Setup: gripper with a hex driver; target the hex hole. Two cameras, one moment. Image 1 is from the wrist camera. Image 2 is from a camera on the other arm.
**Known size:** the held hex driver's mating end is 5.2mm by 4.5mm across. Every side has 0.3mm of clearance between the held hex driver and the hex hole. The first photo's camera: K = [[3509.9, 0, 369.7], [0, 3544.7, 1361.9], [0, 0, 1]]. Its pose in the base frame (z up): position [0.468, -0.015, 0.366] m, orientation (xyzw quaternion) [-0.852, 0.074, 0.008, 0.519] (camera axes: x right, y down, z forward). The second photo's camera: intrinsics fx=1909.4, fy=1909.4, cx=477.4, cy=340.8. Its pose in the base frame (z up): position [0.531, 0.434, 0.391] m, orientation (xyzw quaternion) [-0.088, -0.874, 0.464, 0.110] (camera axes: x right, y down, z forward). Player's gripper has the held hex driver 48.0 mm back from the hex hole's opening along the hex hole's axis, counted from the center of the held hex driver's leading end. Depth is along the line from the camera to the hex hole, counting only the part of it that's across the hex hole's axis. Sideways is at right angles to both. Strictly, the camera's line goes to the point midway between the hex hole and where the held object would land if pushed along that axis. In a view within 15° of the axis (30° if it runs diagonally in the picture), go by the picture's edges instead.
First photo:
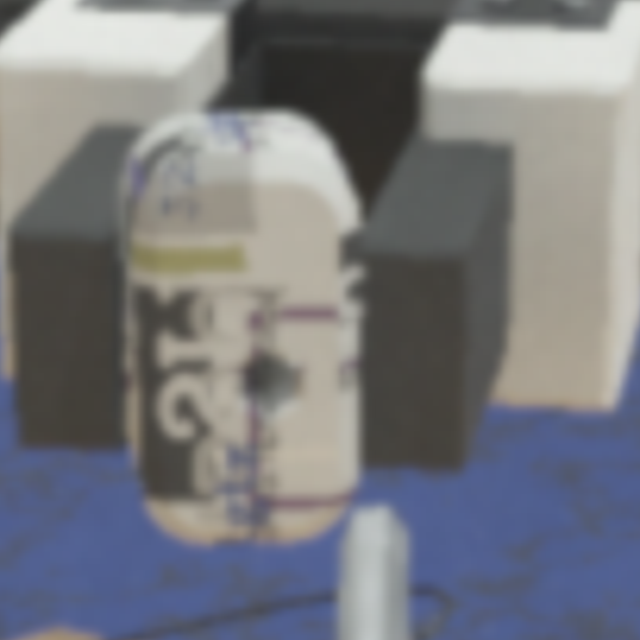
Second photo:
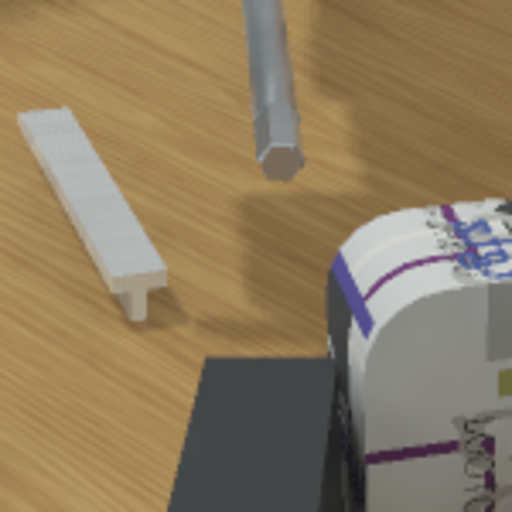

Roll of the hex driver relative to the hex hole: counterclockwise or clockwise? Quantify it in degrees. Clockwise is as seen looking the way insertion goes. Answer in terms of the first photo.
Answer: 22° clockwise

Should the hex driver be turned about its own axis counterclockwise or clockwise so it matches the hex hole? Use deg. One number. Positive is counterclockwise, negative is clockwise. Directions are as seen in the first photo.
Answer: 22

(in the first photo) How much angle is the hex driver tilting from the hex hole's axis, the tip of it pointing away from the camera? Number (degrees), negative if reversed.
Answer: 4

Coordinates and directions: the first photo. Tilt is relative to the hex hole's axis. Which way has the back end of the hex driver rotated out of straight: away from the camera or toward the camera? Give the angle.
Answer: Toward the camera, 4°

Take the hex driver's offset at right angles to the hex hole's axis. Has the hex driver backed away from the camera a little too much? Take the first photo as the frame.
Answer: No

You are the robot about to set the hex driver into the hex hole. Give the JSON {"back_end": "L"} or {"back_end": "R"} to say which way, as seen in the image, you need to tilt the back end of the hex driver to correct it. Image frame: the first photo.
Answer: {"back_end": "R"}

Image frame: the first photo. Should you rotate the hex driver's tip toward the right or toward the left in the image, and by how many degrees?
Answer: Toward the left, 6°

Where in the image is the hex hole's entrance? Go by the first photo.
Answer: (269,384)

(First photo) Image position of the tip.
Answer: (374,535)

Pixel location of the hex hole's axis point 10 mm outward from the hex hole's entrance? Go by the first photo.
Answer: (280,419)

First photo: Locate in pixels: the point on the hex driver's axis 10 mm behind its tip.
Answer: (374,576)

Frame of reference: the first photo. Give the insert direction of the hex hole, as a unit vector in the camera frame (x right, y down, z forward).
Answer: [-0.13, -0.53, 0.84]

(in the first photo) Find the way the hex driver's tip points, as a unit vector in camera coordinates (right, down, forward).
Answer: [0.00, -0.51, 0.86]

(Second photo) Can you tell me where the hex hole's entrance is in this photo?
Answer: (423,408)

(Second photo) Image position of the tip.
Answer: (281,163)

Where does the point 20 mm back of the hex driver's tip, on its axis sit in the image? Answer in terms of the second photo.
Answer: (272,87)

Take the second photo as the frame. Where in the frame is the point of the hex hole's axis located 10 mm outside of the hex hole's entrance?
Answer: (396,352)

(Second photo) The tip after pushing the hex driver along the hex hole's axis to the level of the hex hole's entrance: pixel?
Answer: (383,387)

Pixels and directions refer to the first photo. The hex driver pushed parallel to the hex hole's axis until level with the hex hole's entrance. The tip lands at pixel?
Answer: (307,354)

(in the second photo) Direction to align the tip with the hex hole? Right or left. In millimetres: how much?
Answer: 2.3 mm right

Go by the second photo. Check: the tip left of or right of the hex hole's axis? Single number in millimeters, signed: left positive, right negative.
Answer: 2.3
